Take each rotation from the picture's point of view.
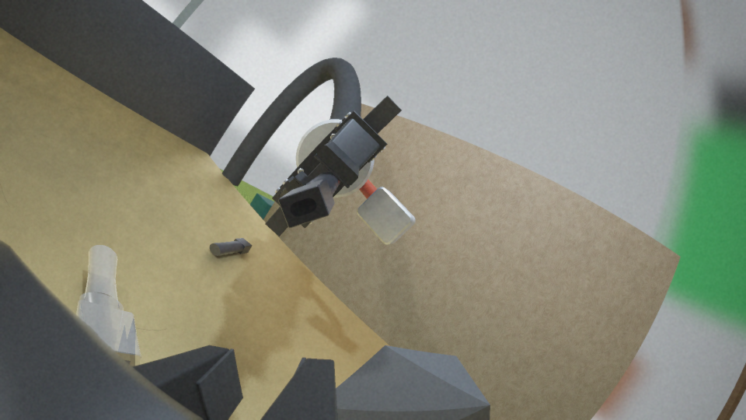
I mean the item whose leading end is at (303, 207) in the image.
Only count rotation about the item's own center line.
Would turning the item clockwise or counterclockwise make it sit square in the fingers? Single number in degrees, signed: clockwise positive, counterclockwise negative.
-27

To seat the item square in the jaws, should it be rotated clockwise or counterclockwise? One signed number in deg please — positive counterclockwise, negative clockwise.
27

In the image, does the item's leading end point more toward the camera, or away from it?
Toward
